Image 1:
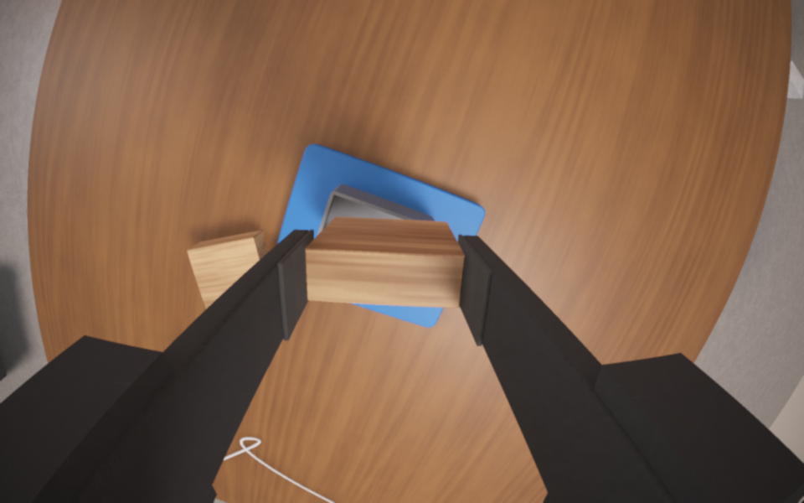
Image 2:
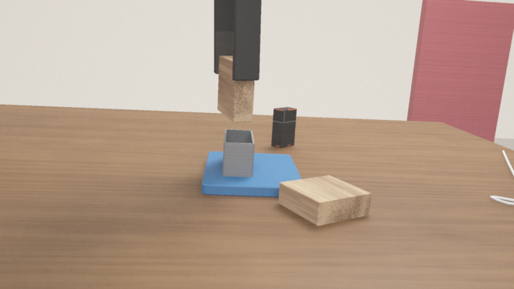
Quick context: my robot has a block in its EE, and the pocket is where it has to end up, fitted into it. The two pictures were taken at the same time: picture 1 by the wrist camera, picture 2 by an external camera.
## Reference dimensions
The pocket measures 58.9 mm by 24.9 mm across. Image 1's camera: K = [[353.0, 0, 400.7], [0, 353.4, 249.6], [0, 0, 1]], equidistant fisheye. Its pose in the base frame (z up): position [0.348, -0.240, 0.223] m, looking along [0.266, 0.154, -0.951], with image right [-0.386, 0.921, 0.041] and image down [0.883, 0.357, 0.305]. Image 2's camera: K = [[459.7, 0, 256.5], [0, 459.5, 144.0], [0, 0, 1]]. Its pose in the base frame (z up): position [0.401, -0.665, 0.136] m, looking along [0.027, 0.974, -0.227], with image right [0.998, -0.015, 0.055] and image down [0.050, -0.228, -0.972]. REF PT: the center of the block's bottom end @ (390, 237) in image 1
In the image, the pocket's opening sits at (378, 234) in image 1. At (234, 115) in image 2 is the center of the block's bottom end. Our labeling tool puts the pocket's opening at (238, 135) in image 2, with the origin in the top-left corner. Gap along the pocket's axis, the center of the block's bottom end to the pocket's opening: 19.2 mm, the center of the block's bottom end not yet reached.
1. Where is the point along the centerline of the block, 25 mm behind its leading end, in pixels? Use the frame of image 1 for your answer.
(387, 253)
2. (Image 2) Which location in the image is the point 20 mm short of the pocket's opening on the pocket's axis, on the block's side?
(239, 115)
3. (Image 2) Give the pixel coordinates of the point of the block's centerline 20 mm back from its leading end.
(235, 95)
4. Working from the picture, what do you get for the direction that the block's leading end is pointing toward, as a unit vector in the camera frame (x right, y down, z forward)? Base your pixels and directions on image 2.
[-0.06, 0.96, 0.28]
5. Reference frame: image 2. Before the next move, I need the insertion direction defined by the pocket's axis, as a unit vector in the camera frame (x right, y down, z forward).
[-0.05, 0.97, 0.23]
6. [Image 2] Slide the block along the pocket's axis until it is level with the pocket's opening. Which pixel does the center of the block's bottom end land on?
(233, 134)
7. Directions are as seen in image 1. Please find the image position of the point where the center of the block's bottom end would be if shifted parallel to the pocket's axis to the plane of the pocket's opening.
(389, 228)
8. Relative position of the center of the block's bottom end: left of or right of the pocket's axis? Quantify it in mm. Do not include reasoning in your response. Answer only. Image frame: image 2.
Left, 5.6 mm
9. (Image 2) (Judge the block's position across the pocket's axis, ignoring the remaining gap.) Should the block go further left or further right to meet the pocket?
right
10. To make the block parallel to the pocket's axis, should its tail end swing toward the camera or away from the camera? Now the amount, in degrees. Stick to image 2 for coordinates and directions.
Away, 3.4°
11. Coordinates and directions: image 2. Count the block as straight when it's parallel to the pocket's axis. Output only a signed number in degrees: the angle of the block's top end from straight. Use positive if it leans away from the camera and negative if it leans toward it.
-3.4
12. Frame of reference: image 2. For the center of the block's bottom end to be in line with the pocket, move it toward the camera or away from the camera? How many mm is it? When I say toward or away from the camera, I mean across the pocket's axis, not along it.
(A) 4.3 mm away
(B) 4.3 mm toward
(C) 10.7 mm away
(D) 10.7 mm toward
B
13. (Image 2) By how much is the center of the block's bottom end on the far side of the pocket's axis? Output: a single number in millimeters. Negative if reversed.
+4.3
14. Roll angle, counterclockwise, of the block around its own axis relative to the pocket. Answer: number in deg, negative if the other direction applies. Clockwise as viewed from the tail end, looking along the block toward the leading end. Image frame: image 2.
+18.2
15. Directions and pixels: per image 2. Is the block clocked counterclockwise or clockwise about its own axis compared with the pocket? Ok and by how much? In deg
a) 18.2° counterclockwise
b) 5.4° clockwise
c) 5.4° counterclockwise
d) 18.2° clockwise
a
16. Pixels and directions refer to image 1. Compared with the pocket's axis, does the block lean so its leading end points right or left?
Right
